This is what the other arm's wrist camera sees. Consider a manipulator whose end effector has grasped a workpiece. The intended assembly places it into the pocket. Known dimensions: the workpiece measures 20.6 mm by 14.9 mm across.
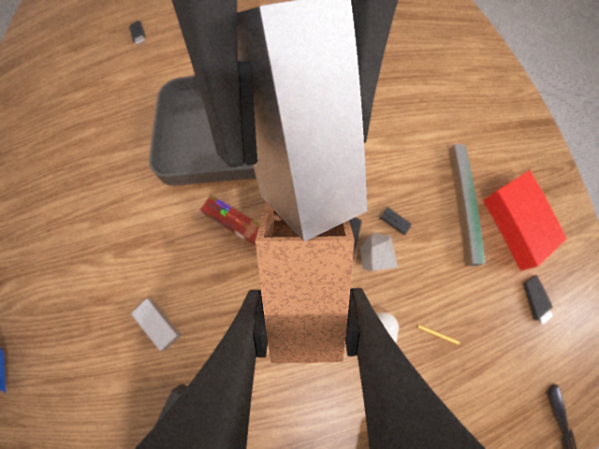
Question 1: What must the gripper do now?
Swing the workpiece's rear end 7.1° to the right and 9.1° away from the viewer, pivoting on its leading end. Turn it 28.5° clockwise, as seen from its rear end. Move the workpiece 1.4 mm to the left. Then push it straight in.

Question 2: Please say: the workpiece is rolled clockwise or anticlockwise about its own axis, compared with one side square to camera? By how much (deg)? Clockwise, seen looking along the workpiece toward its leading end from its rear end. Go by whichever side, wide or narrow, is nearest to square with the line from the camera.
25.6° anticlockwise

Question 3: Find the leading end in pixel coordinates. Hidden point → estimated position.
(310, 203)

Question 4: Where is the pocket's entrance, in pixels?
(304, 211)

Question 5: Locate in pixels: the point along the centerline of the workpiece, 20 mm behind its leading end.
(296, 115)

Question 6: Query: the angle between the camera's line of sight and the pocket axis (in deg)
63.6

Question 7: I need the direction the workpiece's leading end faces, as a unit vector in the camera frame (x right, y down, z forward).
[0.15, 0.78, 0.60]

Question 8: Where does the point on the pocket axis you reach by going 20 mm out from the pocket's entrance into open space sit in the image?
(302, 122)

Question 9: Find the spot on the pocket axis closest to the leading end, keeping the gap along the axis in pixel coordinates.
(304, 202)

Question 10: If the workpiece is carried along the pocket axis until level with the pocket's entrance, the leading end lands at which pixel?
(310, 212)

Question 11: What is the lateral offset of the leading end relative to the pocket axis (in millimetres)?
1.4
